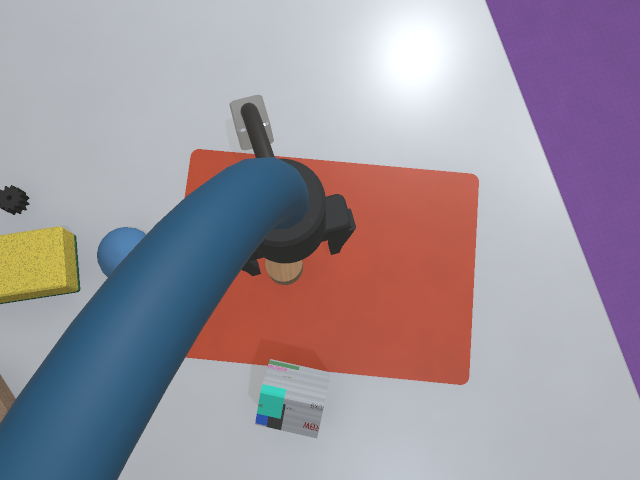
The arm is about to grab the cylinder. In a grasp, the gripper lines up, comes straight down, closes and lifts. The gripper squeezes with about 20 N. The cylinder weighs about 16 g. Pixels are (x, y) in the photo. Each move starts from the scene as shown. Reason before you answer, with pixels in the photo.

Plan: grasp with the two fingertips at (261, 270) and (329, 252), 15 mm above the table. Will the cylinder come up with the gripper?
Way in: clear.
The fingers overlap it by 9 mm from their tips.
Width at the pads: 36 mm
Once gripped, the pads press on it head-on.
Weight: about 16 g
Center of mass: (284, 265), 0 mm horizontally from the middle of where it's gripped
The pads can hold that.
Answer: Yes

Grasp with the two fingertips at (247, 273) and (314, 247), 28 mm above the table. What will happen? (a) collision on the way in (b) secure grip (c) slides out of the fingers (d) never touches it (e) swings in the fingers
Way in: clear.
Between the pads: nothing. They close 3 mm short of it.
Answer: d

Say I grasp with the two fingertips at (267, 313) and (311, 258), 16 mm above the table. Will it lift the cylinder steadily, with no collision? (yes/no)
Way in: clear.
The fingers overlap it by 9 mm from their tips.
They only catch its edge, so the first finger pushes it aside.
Answer: no

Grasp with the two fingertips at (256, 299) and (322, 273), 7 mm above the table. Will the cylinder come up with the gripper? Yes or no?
Way in: clear.
The fingers overlap it by 17 mm from their tips.
They meet a corner or a slope.
That's too steep for friction to hold.
Answer: No

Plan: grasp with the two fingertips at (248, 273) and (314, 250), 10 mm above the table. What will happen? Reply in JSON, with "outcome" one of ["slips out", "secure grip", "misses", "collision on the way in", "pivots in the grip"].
Way in: clear.
The fingers overlap it by 14 mm from their tips.
Width at the pads: 36 mm
Once gripped, the pads press on it head-on.
Weight: about 16 g
Center of mass: (284, 265), 4 mm horizontally from the middle of where it's gripped
The pads can hold that.
Answer: {"outcome": "secure grip"}
